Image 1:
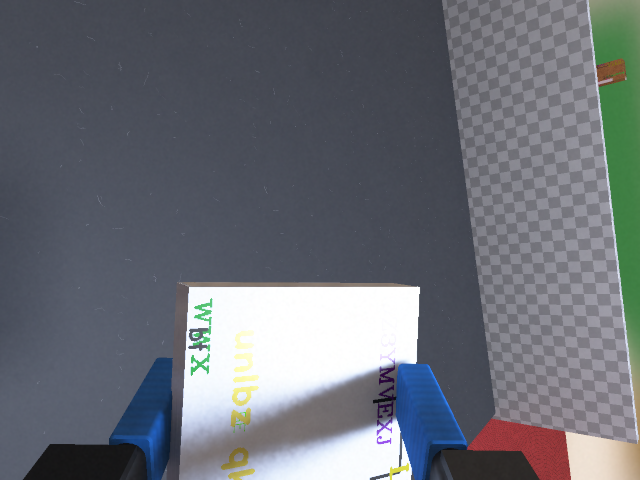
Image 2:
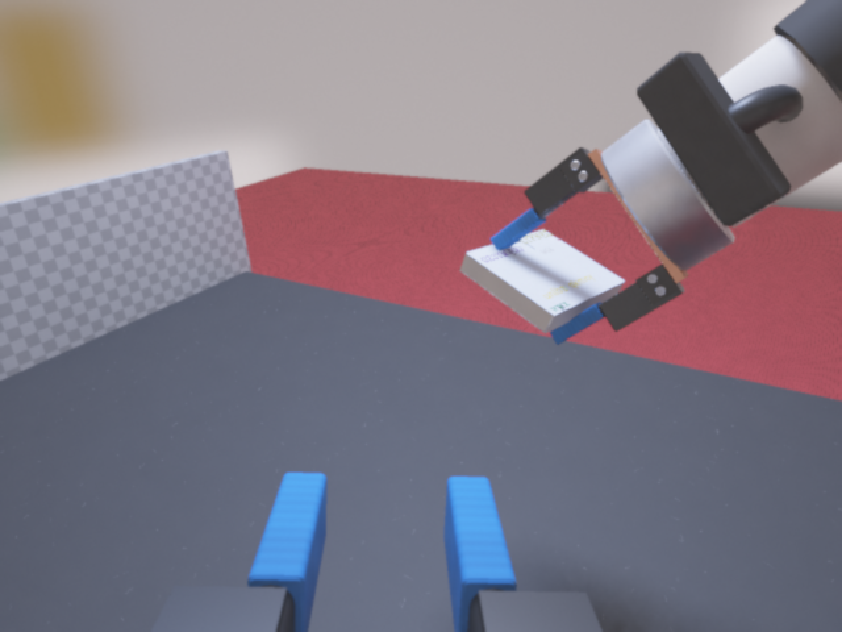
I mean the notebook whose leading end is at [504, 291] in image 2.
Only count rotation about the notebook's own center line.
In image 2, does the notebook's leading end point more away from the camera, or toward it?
Toward
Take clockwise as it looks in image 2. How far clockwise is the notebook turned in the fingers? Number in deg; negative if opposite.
-26
